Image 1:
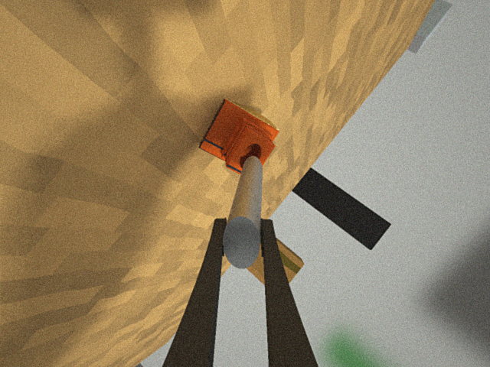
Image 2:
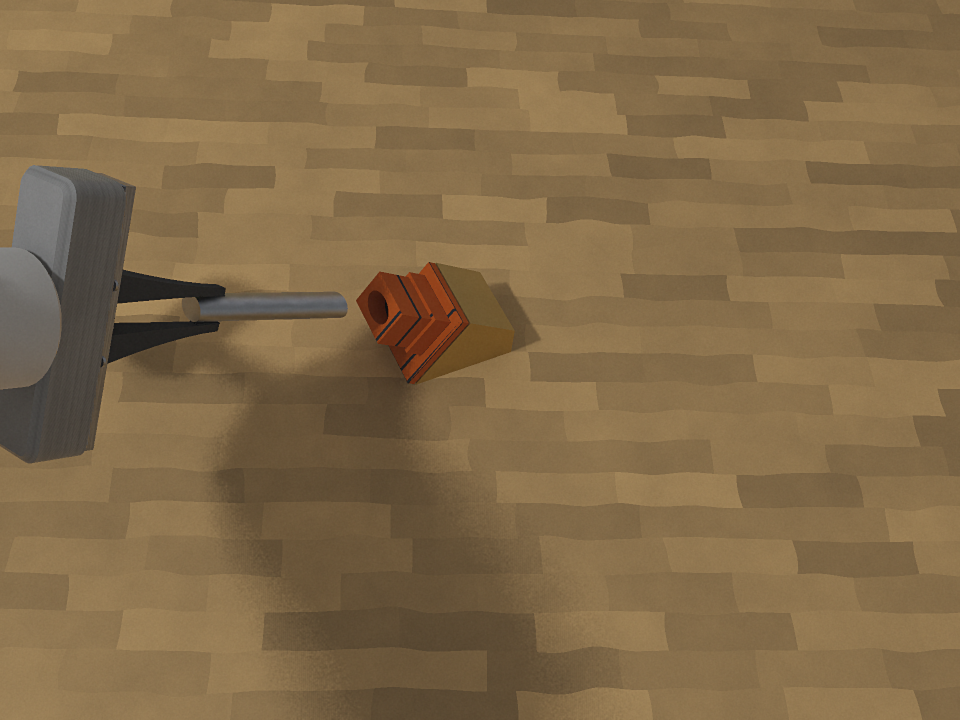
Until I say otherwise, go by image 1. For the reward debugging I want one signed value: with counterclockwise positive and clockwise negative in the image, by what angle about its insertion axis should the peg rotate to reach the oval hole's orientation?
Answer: -30°
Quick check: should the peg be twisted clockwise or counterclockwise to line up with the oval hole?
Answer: clockwise
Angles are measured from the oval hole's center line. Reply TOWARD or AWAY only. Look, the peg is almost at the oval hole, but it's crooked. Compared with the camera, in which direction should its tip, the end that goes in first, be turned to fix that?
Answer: TOWARD
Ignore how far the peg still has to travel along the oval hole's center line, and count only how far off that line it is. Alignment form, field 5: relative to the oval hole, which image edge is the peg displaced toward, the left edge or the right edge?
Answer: Left edge
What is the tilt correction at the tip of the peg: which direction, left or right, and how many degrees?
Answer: Left, 8°
